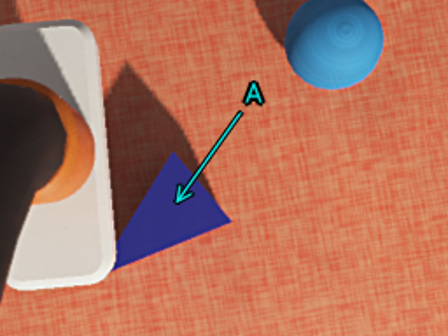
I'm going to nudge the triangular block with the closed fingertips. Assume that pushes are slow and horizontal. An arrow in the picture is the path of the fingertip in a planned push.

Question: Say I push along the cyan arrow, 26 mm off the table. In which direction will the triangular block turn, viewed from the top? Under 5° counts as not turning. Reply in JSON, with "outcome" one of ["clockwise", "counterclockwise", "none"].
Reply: {"outcome": "none"}
